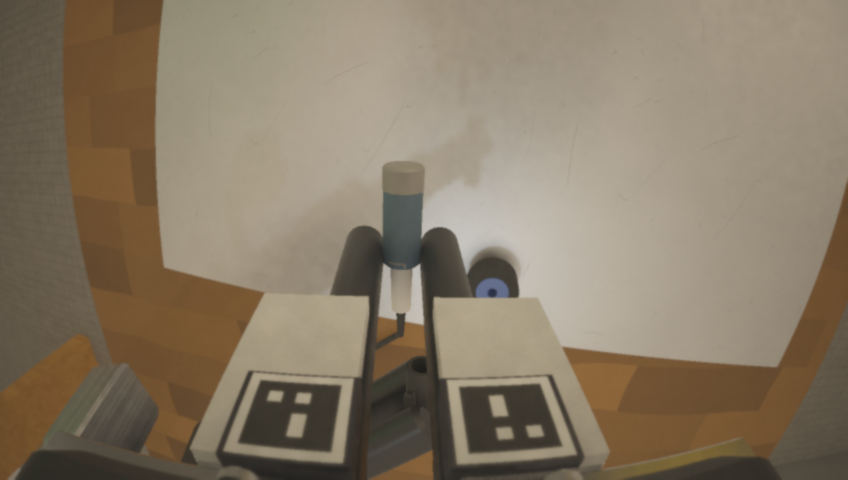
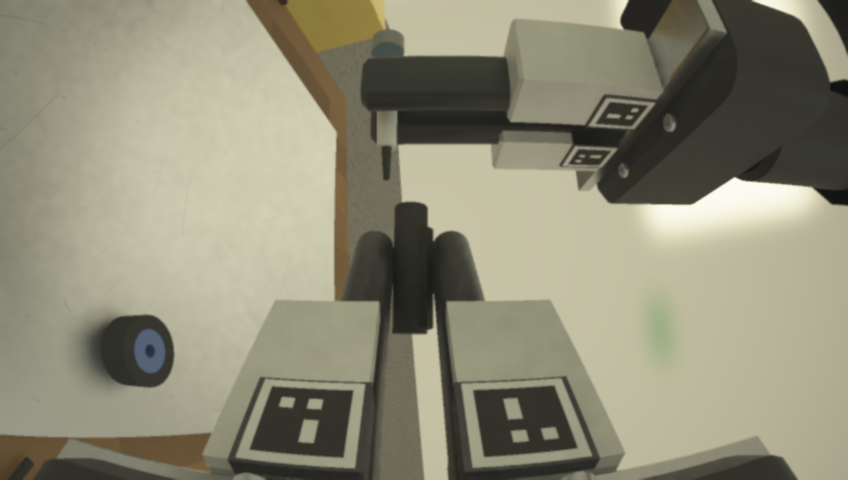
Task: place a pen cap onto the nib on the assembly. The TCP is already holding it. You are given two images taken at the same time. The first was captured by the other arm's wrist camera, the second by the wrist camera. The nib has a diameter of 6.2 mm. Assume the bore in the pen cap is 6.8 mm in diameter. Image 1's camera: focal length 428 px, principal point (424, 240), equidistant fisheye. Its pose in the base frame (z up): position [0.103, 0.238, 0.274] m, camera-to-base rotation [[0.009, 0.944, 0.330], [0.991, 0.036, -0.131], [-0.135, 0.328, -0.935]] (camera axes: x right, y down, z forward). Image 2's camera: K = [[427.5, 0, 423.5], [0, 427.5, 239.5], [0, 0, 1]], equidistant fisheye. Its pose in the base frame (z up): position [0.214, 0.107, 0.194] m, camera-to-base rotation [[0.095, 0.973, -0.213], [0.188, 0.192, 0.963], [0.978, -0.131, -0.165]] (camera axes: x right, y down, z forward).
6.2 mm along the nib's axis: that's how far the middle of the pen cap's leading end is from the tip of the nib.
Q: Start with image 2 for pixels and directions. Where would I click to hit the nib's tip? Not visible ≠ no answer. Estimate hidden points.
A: (386, 179)
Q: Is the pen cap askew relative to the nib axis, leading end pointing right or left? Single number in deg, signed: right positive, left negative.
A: +2
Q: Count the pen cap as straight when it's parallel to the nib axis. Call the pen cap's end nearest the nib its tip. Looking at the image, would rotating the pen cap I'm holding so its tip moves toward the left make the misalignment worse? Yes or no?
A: No
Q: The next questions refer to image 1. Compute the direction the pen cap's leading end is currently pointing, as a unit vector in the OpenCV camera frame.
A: [0.04, -0.91, -0.42]
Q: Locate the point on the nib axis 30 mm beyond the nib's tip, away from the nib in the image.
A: (400, 405)
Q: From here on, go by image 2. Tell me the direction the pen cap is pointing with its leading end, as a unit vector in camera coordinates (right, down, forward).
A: [0.01, -0.97, 0.26]
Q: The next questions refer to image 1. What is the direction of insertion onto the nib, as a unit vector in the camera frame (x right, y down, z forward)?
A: [0.04, -0.92, -0.39]
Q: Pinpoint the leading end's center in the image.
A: (422, 365)
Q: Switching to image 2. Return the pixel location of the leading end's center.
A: (411, 206)
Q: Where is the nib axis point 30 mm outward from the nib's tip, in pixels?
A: (386, 286)
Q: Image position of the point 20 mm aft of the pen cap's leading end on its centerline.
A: (410, 275)
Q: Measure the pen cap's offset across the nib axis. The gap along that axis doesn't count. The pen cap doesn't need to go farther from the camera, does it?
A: No, it doesn't.
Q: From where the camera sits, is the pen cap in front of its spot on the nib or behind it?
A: behind
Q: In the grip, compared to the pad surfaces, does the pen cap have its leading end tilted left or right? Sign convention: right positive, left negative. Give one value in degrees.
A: +1
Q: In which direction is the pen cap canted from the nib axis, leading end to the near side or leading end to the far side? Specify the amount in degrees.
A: 0°
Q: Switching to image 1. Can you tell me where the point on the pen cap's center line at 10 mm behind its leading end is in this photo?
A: (421, 388)
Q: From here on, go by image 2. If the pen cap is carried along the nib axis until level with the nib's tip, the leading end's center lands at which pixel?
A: (410, 186)
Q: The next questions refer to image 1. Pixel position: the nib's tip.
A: (400, 335)
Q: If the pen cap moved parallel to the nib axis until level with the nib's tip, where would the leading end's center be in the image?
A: (423, 348)
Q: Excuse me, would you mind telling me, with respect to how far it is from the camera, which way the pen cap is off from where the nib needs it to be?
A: Too near the camera
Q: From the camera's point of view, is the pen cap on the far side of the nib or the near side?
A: The near side
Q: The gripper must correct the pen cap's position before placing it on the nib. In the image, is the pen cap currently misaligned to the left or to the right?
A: To the right
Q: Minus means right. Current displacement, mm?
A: -6.7 mm
